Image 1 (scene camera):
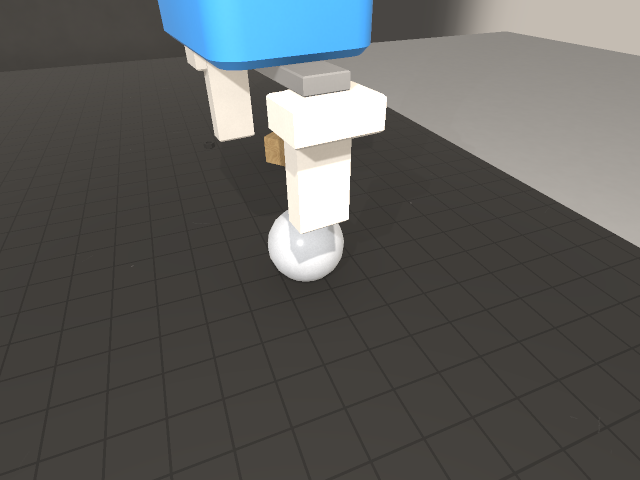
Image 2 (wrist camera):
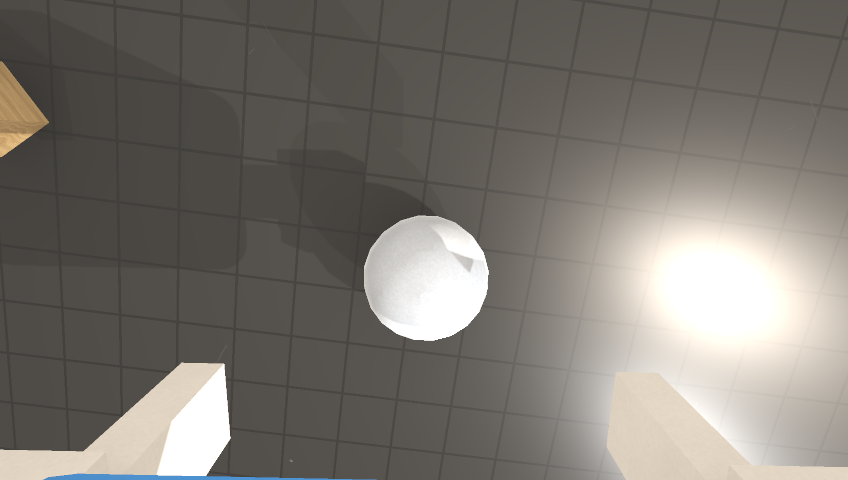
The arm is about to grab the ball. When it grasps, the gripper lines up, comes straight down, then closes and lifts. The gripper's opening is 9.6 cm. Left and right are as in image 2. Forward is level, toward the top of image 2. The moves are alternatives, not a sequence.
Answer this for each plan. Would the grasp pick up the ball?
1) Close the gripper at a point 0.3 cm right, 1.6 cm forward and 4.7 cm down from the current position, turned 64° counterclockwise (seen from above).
Yes
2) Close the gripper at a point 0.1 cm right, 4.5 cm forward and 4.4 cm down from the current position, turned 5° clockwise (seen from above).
No
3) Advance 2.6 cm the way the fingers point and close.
No
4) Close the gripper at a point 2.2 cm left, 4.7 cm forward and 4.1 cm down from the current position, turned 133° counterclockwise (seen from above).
No
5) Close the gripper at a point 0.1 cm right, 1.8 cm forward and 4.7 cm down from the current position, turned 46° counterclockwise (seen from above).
Yes
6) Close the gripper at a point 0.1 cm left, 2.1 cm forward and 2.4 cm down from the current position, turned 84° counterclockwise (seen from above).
No
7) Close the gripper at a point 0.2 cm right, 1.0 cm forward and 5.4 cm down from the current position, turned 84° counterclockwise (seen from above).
Yes
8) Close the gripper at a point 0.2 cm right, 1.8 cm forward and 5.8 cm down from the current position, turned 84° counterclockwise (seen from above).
Yes
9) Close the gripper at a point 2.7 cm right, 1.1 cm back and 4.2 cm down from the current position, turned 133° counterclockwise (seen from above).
No
